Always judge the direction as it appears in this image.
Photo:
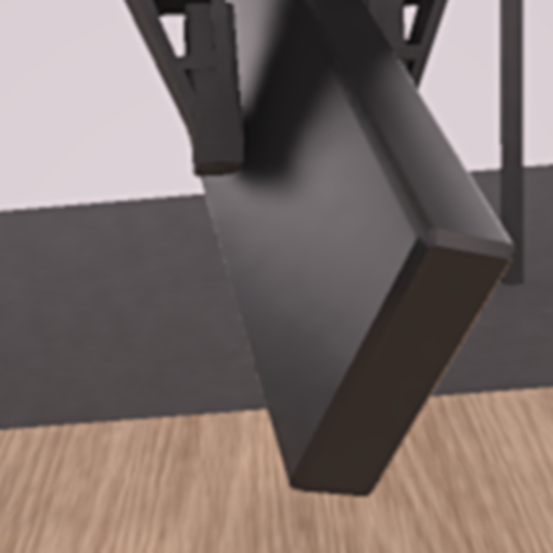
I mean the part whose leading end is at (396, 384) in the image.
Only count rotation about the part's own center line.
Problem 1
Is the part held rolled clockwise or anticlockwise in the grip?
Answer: Clockwise
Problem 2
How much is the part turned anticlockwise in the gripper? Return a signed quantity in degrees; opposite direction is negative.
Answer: -19
